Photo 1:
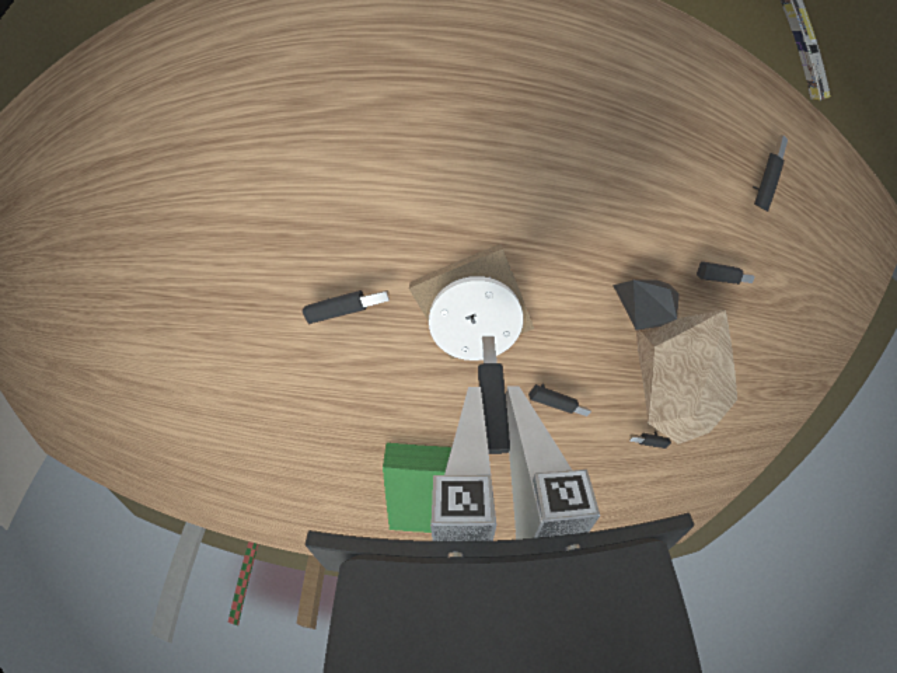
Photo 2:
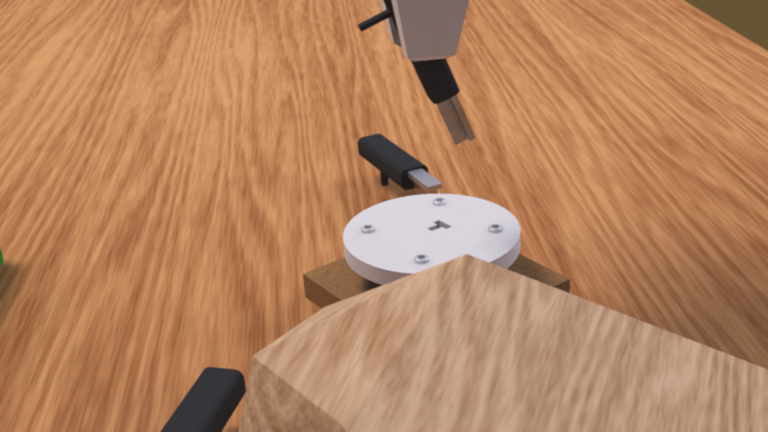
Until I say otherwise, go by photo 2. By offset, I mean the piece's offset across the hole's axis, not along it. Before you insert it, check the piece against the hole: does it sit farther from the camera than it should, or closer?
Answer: Closer
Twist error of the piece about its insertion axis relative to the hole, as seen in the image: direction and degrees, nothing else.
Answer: clockwise 25°
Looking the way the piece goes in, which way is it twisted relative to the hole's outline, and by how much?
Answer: Clockwise, 25°
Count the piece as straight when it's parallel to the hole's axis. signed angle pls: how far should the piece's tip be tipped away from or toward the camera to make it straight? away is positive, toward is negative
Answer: -6°
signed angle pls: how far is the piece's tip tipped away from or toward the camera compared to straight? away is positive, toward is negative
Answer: +6°
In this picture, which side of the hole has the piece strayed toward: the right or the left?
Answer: It has strayed toward the right.
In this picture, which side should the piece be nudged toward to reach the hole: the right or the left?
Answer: It should be nudged toward the left.
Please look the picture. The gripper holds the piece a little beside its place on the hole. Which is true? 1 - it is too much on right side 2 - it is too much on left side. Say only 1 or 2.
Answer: 1
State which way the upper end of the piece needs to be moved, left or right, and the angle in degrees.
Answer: Right, 20 degrees
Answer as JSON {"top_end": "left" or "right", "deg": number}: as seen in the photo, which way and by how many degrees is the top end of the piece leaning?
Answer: {"top_end": "left", "deg": 20}
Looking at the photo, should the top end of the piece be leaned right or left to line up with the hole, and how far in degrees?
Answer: Right, 20°
